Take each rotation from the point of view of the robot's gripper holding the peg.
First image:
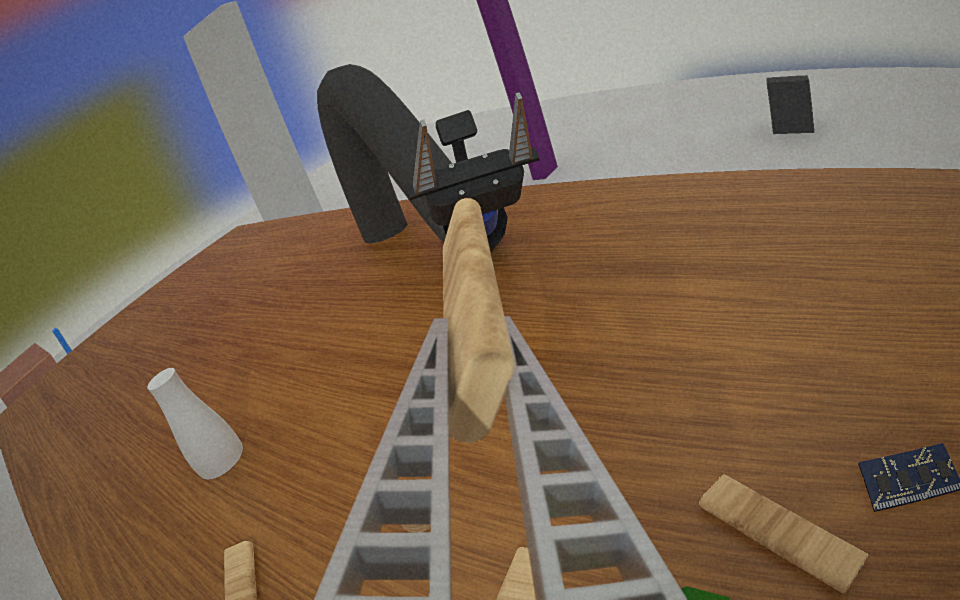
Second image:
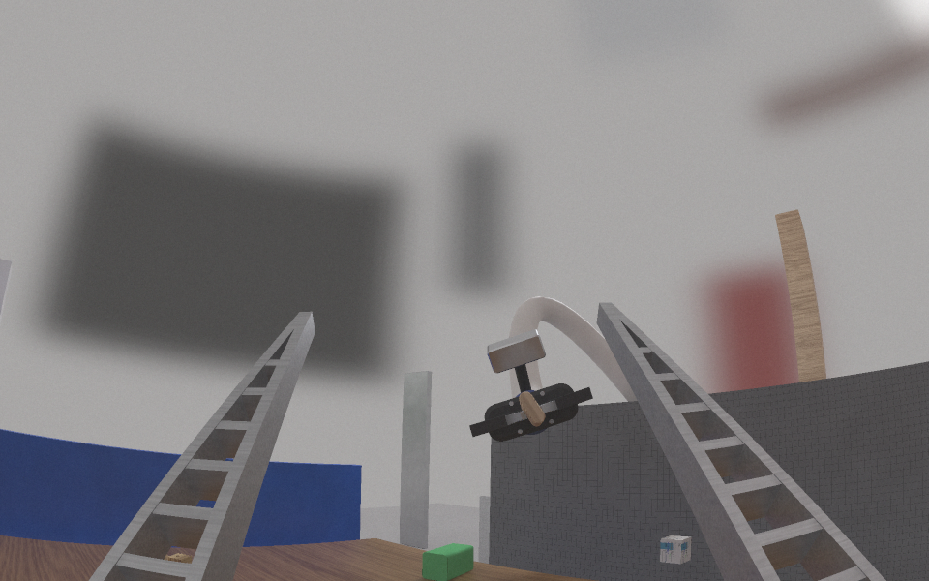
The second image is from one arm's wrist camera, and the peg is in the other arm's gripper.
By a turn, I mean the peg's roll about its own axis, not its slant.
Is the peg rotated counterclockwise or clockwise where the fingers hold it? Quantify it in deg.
17 deg clockwise
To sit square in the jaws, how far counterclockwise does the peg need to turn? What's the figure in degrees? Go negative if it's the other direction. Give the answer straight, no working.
17
